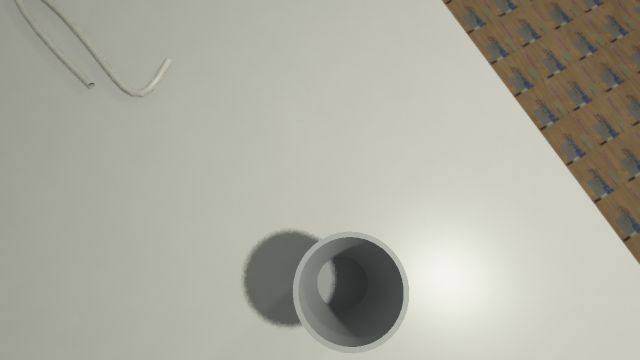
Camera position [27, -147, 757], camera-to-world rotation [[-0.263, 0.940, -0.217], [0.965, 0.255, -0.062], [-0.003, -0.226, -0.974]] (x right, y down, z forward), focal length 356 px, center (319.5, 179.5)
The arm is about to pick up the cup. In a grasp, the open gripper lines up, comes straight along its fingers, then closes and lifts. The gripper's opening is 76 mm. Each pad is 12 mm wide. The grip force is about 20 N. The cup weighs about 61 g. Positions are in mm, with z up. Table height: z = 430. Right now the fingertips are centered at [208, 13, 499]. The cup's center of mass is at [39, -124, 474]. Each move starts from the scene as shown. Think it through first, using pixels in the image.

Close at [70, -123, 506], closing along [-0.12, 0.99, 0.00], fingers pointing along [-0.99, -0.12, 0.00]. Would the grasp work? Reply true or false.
Open fingertips: [282, 327] and [397, 345]
Their height above the table: 76 mm
Way in: clear.
The fingers overlap it by 4 mm from their tips.
They meet a corner or a slope.
That's too steep for friction to hold.
Answer: false

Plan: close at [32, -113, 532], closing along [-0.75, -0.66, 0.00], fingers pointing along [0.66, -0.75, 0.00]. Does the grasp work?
Open fingertips: [344, 228] and [404, 345]
Their height above the table: 102 mm
Way in: clear.
Between the pads: nothing. They close 4 mm to the side of it.
Answer: No.
